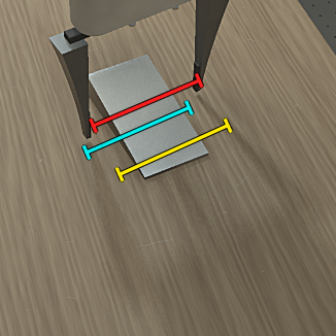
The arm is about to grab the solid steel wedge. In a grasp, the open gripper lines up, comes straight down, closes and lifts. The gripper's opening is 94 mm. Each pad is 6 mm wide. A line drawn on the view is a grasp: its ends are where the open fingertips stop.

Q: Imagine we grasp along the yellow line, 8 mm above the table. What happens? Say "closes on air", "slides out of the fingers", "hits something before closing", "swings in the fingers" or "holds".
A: closes on air
